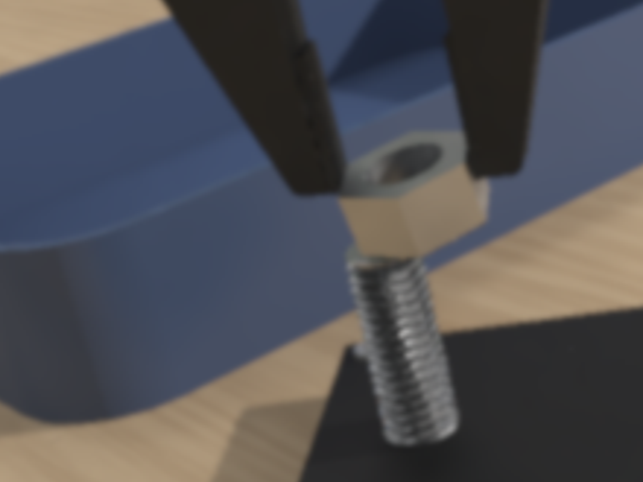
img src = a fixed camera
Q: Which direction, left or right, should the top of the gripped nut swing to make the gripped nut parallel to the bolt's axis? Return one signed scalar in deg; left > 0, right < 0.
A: -8.9
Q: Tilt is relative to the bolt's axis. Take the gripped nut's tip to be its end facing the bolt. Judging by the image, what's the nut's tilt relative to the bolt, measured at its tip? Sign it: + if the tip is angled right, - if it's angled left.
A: 8.9°
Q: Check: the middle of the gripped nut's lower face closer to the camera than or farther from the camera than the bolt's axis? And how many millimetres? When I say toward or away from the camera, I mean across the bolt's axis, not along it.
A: closer, 2 mm
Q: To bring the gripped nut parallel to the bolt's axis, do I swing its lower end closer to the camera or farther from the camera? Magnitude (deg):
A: closer, 4.3°
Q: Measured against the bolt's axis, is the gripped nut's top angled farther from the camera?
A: no
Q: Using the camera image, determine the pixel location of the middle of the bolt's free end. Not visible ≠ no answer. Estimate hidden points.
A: (381, 246)
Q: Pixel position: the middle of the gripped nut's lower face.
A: (427, 222)
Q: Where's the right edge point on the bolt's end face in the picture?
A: (419, 238)
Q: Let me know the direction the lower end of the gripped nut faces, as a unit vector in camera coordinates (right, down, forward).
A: [0.29, 0.83, 0.47]
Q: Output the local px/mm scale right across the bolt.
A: 6.7
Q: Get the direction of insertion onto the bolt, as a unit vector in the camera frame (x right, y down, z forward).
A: [0.16, 0.91, 0.39]
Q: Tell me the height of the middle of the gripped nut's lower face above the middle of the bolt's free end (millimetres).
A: 3 mm
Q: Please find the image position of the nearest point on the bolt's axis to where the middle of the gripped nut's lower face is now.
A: (377, 228)
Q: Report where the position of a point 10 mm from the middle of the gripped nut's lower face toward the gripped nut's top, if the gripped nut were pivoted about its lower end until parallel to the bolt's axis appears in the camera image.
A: (414, 160)
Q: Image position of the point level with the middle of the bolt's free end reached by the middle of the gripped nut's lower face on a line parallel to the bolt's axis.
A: (431, 240)
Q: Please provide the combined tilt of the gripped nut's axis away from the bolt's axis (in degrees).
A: 9.9°
